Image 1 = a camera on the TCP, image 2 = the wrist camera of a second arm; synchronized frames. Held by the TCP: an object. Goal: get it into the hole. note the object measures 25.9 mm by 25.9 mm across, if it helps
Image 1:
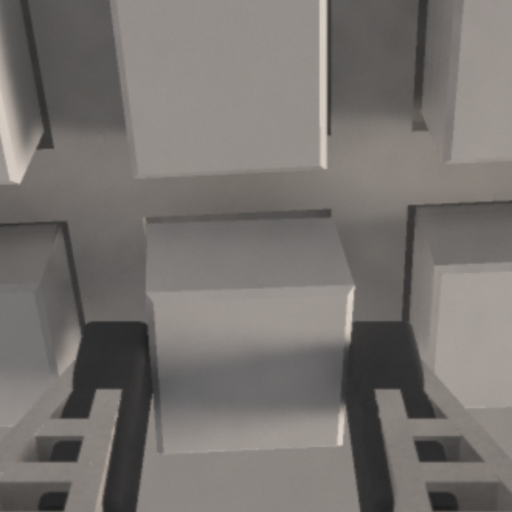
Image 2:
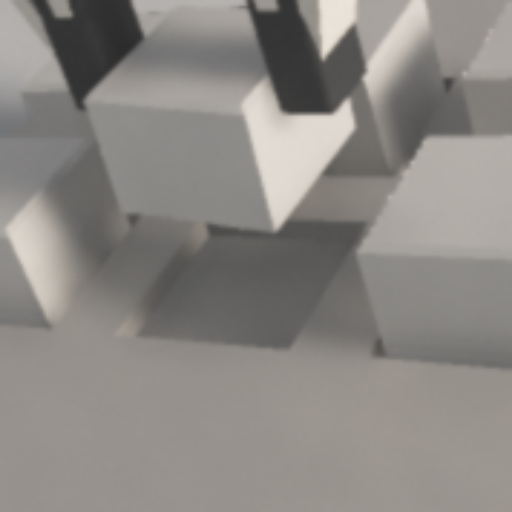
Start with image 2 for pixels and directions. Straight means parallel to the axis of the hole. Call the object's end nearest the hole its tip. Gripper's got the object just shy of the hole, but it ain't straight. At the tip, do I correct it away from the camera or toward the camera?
Toward
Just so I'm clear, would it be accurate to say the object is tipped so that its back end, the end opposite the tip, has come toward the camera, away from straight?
Yes
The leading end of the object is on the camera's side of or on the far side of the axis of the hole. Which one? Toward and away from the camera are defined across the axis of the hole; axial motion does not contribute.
far side
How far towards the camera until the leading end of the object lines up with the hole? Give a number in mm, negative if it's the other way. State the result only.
5.9
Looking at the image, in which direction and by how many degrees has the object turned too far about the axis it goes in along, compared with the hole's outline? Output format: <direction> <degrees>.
clockwise 2.9
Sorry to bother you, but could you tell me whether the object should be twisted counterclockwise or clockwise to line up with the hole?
Counterclockwise
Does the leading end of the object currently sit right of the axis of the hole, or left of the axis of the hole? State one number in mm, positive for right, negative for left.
4.8
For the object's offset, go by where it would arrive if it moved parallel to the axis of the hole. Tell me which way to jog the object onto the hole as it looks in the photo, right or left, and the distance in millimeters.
Left, 4.8 millimeters
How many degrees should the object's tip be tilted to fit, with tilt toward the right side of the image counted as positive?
3.3°
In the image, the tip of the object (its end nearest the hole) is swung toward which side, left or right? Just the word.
left
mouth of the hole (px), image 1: (241, 294)
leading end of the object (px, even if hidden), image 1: (240, 297)
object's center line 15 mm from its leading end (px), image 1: (247, 353)
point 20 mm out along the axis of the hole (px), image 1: (240, 364)
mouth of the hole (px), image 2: (242, 277)
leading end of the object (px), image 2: (240, 174)
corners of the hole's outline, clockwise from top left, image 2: (202, 216), (367, 222), (289, 350), (114, 334)
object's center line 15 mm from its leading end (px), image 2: (216, 87)
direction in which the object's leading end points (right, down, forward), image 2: [0.24, 0.78, 0.58]
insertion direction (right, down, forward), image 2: [0.30, 0.78, 0.54]
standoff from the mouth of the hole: 13.5 mm
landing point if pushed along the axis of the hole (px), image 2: (265, 247)
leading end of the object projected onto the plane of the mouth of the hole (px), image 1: (241, 253)
